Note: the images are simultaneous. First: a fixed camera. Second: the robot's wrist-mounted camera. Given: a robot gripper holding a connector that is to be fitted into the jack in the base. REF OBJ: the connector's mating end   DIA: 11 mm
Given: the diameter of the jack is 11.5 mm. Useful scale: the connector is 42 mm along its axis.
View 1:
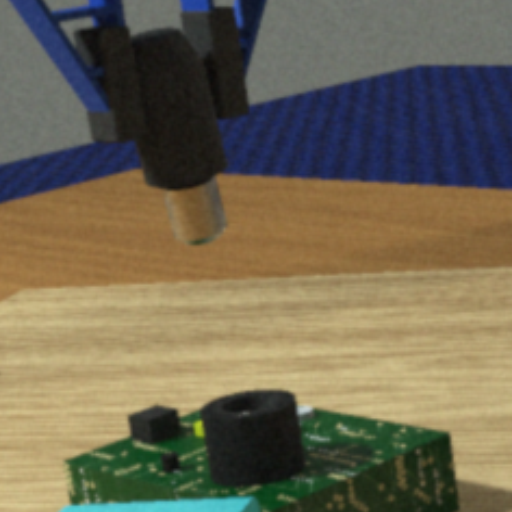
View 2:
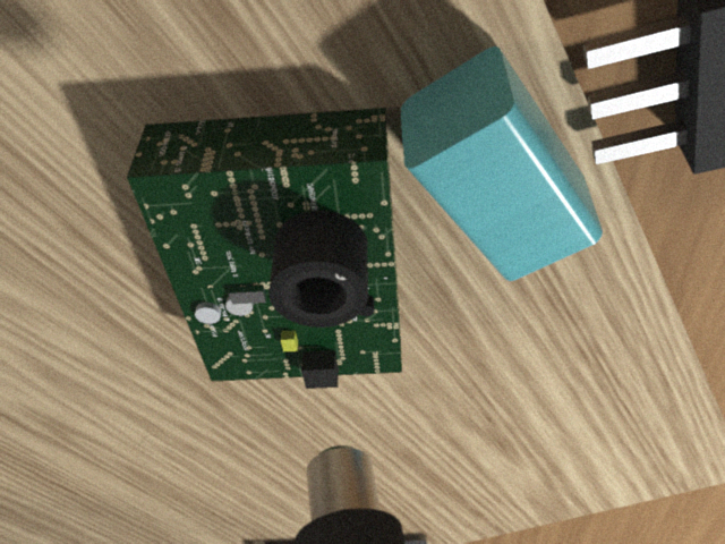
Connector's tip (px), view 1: (202, 237)
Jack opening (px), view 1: (247, 403)
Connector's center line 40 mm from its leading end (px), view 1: (155, 46)
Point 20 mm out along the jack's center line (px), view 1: (233, 312)
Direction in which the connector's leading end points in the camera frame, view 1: [0.17, 0.89, 0.42]
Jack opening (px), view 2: (318, 296)
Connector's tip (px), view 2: (338, 458)
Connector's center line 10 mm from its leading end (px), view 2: (345, 513)
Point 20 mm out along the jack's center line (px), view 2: (313, 377)
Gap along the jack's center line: 37.1 mm
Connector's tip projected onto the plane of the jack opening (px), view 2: (342, 293)
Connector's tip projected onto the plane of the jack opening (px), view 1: (230, 410)
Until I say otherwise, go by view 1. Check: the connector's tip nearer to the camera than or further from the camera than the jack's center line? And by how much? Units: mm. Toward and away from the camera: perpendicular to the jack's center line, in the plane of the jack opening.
Nearer, 3.3 mm
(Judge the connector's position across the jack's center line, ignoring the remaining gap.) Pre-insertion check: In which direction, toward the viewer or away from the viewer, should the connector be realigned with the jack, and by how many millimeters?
Away from the viewer, 3.3 mm
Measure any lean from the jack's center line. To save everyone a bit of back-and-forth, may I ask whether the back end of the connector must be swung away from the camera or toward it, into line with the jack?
Away
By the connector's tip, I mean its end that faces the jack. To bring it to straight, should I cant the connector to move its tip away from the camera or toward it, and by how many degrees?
Tip toward the camera, 8°
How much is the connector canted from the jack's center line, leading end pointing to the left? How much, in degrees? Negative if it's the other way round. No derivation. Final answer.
-5
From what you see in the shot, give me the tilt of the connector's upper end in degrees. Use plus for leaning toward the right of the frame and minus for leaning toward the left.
-5°
